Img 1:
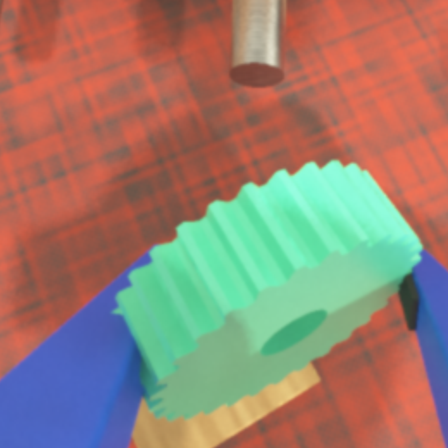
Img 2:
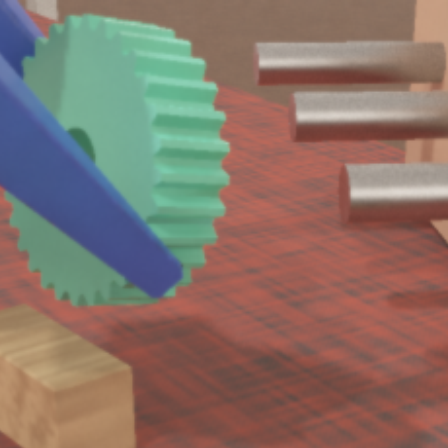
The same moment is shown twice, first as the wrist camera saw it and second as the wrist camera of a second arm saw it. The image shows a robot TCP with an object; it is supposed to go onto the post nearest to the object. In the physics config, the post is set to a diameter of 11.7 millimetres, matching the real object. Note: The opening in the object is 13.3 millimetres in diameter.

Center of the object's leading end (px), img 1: (251, 261)
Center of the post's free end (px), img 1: (256, 75)
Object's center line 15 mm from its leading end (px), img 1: (293, 331)
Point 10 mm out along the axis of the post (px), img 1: (255, 119)
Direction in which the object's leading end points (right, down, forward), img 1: [-0.51, -0.73, 0.46]
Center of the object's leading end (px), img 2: (141, 167)
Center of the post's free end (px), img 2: (344, 194)
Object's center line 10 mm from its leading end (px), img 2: (98, 165)
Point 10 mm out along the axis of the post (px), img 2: (295, 195)
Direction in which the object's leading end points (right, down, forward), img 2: [0.72, -0.12, 0.68]
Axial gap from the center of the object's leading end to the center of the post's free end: 40.6 mm
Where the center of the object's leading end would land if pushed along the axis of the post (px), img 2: (346, 162)
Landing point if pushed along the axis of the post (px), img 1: (258, 60)
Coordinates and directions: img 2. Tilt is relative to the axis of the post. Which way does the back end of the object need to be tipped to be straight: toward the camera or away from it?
The back end needs to be tipped away from the camera.
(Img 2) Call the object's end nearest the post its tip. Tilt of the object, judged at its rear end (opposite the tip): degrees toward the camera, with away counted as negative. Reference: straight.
34°
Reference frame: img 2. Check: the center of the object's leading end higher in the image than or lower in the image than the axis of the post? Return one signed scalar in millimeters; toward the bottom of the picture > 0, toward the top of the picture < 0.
-6.1
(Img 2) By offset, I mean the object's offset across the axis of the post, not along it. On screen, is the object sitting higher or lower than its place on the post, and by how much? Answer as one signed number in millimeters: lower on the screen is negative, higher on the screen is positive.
+6.1 mm
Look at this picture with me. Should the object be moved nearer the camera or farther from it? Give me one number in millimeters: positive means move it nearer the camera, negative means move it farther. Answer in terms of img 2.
-2.4 mm
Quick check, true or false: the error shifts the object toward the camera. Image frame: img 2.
True
